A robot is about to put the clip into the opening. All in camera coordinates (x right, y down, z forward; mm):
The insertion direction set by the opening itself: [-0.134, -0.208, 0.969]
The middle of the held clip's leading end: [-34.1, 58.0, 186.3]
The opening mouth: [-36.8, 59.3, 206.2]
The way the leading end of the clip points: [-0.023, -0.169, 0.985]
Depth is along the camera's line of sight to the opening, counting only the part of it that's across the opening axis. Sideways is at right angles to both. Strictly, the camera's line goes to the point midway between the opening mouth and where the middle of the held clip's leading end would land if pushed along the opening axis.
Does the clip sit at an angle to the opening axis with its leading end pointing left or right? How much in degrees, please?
Right, 7 degrees
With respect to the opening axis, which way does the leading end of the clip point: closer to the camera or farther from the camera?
Farther
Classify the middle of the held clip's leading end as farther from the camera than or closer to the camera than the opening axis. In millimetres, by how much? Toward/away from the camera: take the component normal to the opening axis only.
Closer, 5.4 mm
